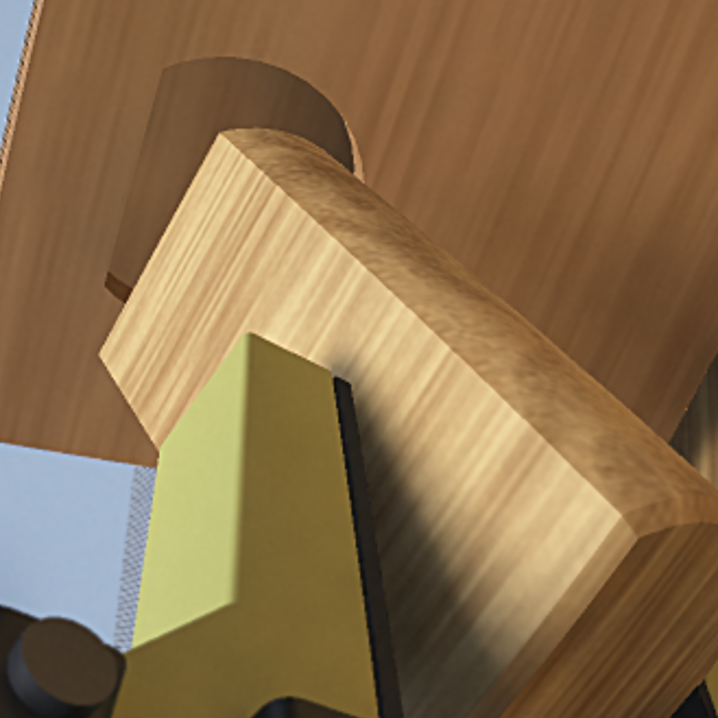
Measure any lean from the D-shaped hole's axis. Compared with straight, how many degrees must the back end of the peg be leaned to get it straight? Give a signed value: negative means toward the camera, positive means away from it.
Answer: -7°
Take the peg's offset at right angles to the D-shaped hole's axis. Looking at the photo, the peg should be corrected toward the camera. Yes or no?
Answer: Yes
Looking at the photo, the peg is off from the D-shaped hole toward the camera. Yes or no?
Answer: No
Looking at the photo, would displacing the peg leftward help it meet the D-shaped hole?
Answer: No
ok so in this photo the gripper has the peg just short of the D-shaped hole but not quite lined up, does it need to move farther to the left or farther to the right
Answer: farther to the right
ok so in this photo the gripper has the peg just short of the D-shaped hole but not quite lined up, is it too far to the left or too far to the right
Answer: too far to the left
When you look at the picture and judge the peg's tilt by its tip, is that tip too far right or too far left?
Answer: The tip is too far left.
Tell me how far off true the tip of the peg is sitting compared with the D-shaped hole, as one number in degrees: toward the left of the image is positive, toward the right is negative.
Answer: 16°
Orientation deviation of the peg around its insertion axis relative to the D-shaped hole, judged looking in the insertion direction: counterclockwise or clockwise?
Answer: clockwise
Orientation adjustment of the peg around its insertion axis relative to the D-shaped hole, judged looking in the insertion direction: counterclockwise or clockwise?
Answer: counterclockwise
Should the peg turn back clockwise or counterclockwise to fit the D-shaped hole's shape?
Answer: counterclockwise
